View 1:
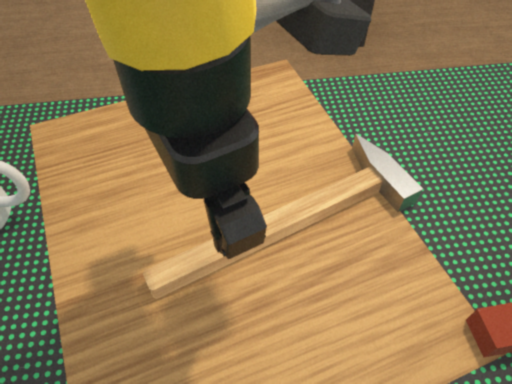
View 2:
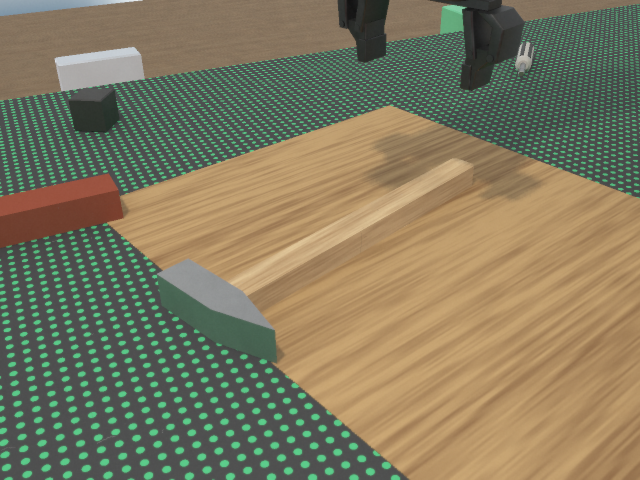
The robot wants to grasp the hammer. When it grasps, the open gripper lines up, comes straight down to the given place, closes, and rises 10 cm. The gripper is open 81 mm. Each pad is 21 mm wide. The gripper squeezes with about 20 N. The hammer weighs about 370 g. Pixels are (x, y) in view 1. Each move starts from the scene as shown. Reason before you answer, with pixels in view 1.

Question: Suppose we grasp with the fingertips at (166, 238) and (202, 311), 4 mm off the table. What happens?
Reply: Way in: clear.
The fingers overlap it by 13 mm from their tips.
Width at the pads: 21 mm
Once gripped, the pads press on it head-on.
Weight: about 370 g
Center of mass: (369, 182), 204 mm horizontally from the middle of where it's gripped
That's more twist than the pads can resist.
Answer: It swings in the fingers, since they grip too far from its center of mass.

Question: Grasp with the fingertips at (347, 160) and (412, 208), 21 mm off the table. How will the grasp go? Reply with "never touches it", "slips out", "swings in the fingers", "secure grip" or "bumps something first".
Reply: Way in: clear.
The fingers overlap it by 2 mm from their tips.
They meet a corner or a slope.
That's too steep for friction to hold.
Answer: slips out

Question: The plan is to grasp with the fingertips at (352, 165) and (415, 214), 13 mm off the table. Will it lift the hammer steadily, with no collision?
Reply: Way in: clear.
The fingers overlap it by 11 mm from their tips.
Width at the pads: 56 mm
Once gripped, the pads press on it about 10° from head-on.
Weight: about 370 g
Center of mass: (369, 182), 11 mm horizontally from the middle of where it's gripped
The pads can hold that.
Answer: Yes

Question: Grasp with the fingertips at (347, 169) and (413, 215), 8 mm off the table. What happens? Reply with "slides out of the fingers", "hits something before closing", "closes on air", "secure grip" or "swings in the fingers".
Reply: Way in: clear.
The fingers overlap it by 16 mm from their tips.
Width at the pads: 58 mm
Once gripped, the pads press on it about 15° from head-on.
Weight: about 370 g
Center of mass: (369, 182), 11 mm horizontally from the middle of where it's gripped
The pads can hold that.
Answer: secure grip

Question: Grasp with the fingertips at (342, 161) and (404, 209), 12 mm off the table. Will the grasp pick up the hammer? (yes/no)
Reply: Way in: clear.
The fingers overlap it by 12 mm from their tips.
Width at the pads: 55 mm
Once gripped, the pads press on it about 10° from head-on.
Weight: about 370 g
Center of mass: (369, 182), 10 mm horizontally from the middle of where it's gripped
The pads can hold that.
Answer: yes

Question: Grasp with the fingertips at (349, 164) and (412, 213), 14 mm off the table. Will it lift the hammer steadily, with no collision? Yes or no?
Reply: Way in: clear.
The fingers overlap it by 10 mm from their tips.
Width at the pads: 55 mm
Once gripped, the pads press on it about 10° from head-on.
Weight: about 370 g
Center of mass: (369, 182), 11 mm horizontally from the middle of where it's gripped
The pads can hold that.
Answer: Yes
